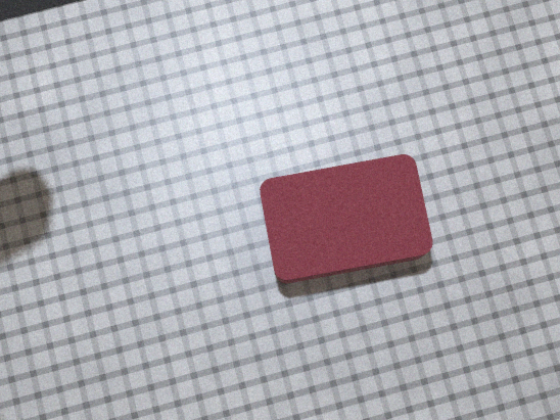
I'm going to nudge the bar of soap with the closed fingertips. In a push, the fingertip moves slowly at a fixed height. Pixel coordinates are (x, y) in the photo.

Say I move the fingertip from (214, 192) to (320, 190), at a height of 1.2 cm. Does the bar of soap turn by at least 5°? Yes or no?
Yes
